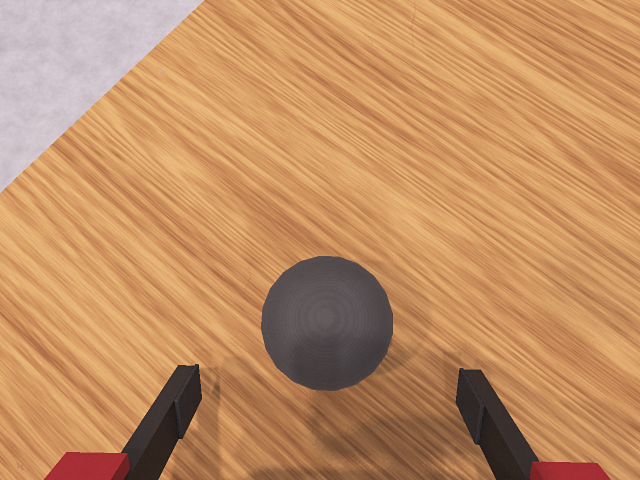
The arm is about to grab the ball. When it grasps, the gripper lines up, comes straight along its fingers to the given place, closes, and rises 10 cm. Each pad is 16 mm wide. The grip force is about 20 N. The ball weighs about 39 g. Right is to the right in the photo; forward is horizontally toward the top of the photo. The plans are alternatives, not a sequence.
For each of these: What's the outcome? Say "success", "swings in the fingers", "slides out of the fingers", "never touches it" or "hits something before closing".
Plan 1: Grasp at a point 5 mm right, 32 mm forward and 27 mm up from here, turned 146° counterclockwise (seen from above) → slides out of the fingers
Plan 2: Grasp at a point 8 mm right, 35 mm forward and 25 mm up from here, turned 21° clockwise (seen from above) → slides out of the fingers
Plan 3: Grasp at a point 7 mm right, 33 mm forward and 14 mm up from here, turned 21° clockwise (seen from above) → success
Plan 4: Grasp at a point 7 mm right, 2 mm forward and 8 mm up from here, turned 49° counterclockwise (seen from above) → slides out of the fingers
